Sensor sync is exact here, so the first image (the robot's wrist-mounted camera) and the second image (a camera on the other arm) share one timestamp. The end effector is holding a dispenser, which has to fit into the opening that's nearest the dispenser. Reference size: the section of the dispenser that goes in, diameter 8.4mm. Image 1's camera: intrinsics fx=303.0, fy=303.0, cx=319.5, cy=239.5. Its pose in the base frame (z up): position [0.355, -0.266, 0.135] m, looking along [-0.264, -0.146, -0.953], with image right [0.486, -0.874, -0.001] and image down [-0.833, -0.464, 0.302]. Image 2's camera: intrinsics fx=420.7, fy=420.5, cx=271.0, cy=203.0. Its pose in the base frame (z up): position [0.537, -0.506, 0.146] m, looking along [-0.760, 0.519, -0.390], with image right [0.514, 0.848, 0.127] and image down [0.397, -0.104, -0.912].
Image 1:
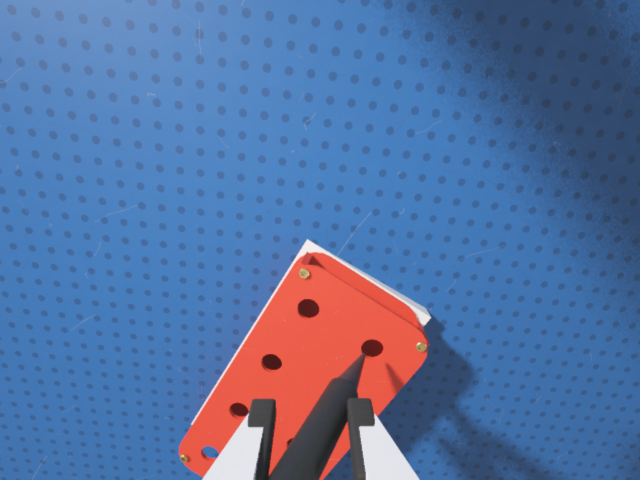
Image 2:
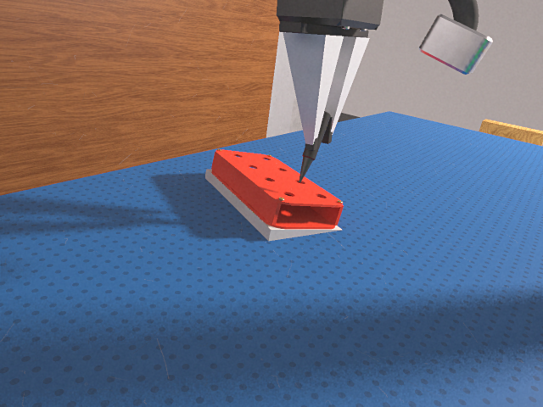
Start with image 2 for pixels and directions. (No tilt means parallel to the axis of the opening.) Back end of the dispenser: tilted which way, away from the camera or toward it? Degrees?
Away from the camera, 20°
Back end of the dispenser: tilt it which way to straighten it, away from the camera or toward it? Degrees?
Toward the camera, 20°
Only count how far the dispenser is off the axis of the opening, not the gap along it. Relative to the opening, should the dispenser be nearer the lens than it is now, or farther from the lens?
Nearer
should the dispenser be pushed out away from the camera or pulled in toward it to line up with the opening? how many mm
pulled in toward the camera, 2 mm
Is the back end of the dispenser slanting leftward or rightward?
It slants rightward.
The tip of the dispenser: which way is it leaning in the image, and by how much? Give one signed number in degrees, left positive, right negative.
4°
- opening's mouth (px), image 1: [372, 349]
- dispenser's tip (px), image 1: [363, 354]
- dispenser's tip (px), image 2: [299, 182]
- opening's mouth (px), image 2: [288, 194]
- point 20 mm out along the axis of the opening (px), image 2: [295, 169]
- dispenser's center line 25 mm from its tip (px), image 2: [310, 151]
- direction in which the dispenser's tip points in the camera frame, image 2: [-0.34, 0.94, -0.02]
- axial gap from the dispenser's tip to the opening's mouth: 11 mm
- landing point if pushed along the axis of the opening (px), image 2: [296, 195]
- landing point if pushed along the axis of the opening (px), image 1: [363, 339]
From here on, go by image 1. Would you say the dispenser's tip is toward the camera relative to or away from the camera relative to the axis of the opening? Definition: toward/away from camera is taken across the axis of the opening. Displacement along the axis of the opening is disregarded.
toward
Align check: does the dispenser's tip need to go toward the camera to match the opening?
no
